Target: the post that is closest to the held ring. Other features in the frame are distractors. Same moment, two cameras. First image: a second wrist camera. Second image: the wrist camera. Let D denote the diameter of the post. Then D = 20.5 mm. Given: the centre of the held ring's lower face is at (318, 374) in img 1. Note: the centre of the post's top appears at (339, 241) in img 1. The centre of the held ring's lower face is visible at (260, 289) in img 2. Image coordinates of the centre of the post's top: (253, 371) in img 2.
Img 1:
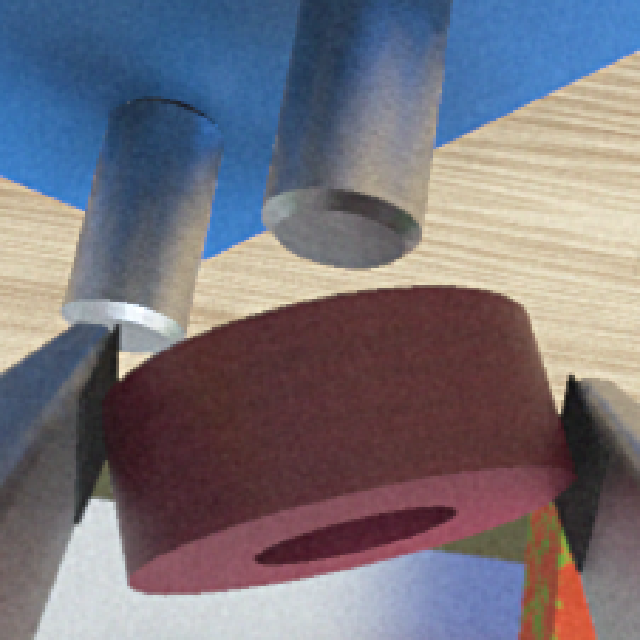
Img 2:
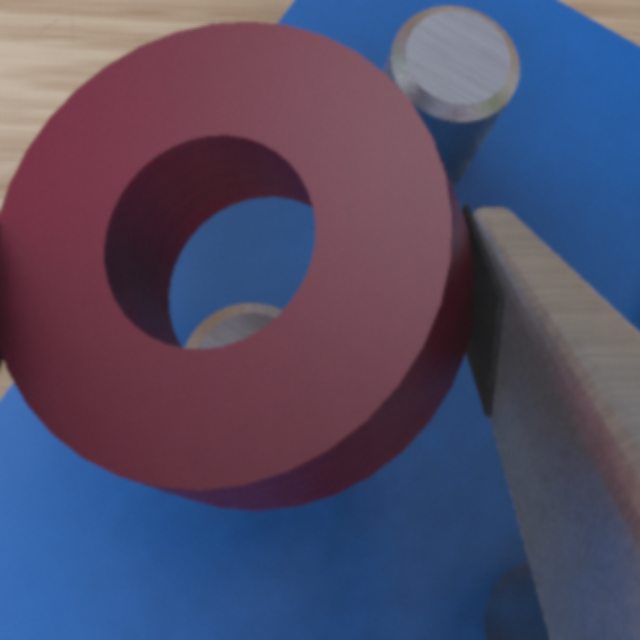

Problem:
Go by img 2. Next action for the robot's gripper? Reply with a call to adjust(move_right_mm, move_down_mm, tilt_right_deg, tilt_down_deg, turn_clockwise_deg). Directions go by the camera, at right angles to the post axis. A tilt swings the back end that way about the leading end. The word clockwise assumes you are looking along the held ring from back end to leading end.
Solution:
adjust(0.1, 7.1, 21, 0, 0)
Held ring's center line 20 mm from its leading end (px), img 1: (354, 527)
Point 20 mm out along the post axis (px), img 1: (316, 390)
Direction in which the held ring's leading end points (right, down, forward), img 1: [-0.23, -0.92, 0.32]
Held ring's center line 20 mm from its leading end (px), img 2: (210, 241)
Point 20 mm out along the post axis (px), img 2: (264, 335)
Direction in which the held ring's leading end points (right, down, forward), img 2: [0.31, 0.36, 0.88]
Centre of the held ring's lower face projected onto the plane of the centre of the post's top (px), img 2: (252, 320)
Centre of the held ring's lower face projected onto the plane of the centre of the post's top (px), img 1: (335, 263)
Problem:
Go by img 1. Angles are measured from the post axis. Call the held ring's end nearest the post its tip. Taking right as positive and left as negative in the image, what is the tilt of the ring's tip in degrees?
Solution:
-21°
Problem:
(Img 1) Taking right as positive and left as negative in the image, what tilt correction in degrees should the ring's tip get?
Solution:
21°
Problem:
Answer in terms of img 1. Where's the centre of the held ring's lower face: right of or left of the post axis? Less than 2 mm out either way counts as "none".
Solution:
none
